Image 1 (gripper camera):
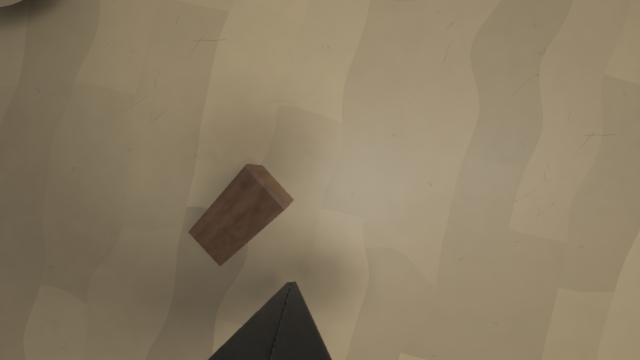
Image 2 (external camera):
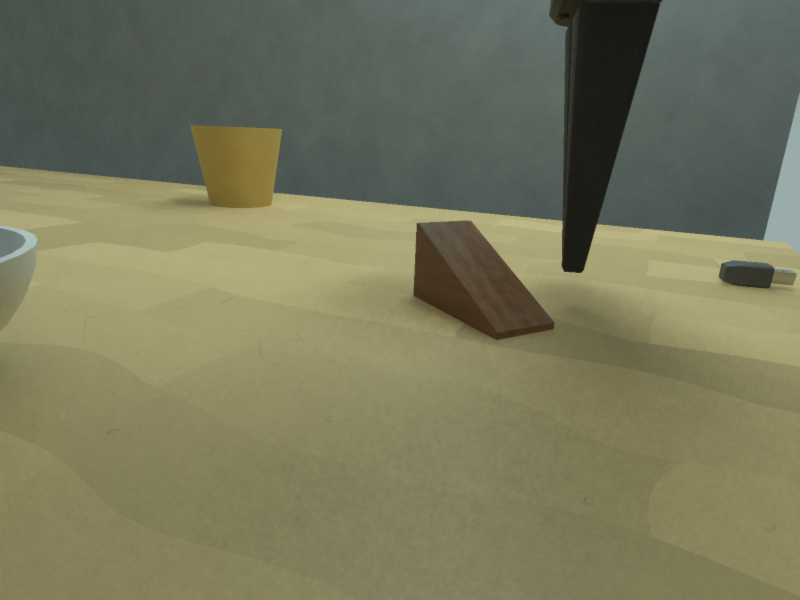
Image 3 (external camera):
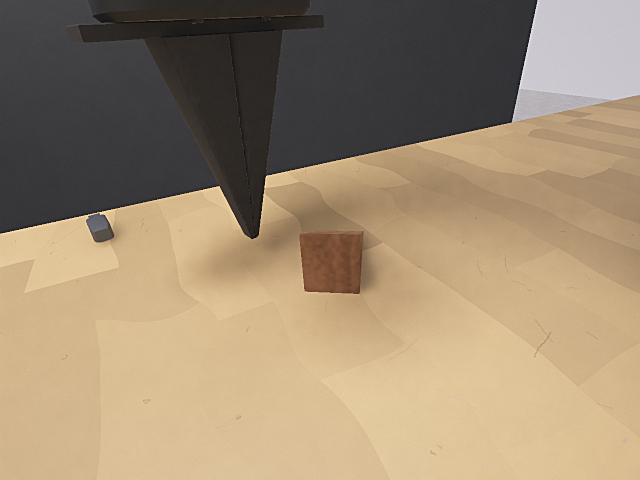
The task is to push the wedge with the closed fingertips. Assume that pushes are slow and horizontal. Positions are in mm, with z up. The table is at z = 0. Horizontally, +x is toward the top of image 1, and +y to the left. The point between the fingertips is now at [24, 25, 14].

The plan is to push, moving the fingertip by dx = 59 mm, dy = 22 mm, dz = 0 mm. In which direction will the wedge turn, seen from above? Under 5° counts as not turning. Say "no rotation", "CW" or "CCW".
CCW

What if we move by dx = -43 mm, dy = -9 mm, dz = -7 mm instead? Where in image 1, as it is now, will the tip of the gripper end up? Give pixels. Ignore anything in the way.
[307, 349]

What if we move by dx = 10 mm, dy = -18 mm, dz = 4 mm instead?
[322, 274]

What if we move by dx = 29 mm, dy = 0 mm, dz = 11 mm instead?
[289, 246]

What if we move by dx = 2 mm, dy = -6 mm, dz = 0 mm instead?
[301, 285]
